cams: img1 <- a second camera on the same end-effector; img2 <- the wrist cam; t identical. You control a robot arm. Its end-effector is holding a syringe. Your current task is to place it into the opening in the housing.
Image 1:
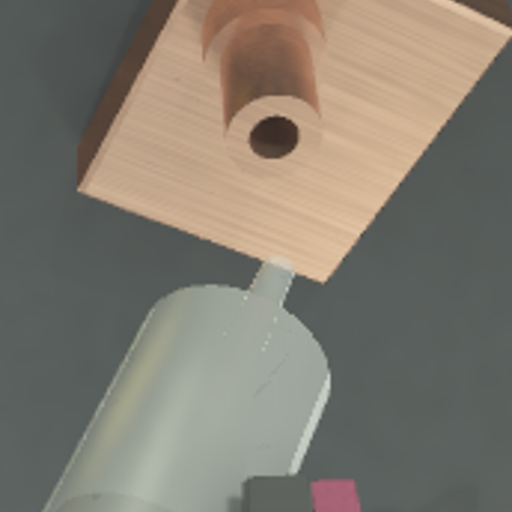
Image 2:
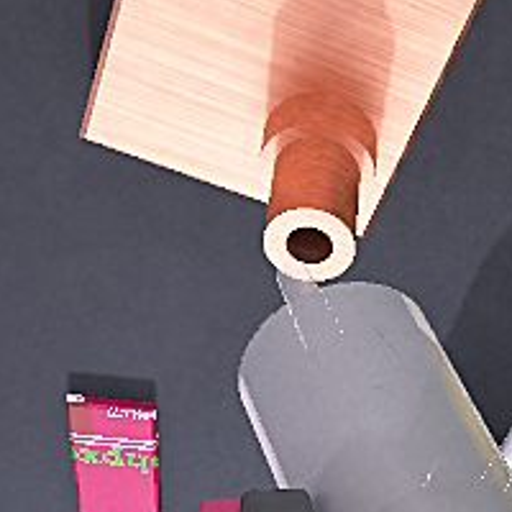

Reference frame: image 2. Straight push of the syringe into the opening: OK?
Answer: Not yet. Swing the syringe's rear end 21 degrees to the left and 6 degrees away from the viewer, pivoting on its leading end. Move the syringe 1.7 mm to the right and 7.6 mm away from the viewer. Then guide it straight in.
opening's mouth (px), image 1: [274, 137]
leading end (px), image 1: [278, 268]
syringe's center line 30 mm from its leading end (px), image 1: [194, 447]
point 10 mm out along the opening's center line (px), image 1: [280, 190]
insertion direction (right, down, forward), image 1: [0.00, -0.81, 0.59]
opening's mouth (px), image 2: [309, 245]
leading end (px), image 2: [292, 273]
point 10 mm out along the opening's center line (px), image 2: [303, 298]
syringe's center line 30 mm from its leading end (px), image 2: [375, 443]
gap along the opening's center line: 14.5 mm
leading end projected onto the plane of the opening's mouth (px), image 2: [301, 196]
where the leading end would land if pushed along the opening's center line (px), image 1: [270, 190]
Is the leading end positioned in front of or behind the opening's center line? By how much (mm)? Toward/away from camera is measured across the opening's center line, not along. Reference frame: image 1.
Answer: behind, 7.7 mm
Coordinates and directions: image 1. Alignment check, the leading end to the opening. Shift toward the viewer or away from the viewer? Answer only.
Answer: toward
